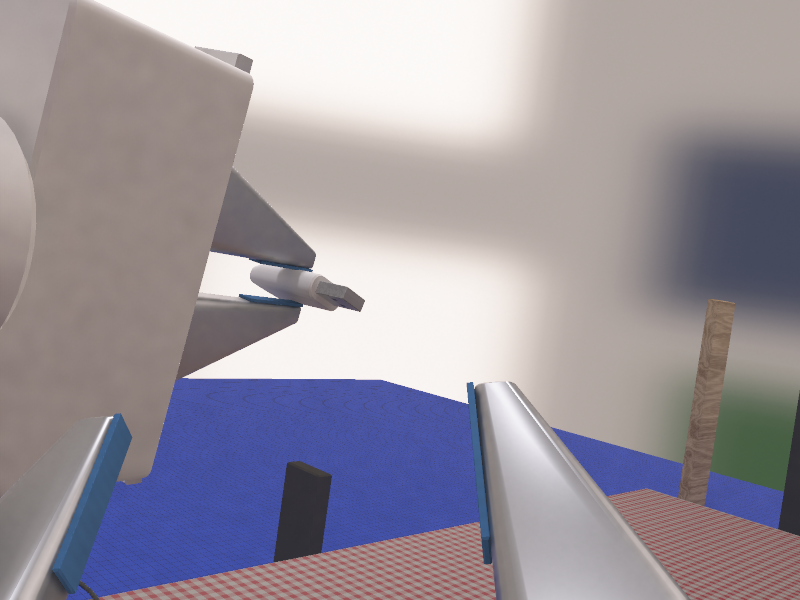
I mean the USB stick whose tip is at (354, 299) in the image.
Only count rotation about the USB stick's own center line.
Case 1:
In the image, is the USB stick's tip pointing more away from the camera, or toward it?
Toward
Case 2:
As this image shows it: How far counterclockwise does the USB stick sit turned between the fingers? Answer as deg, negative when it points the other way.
-18
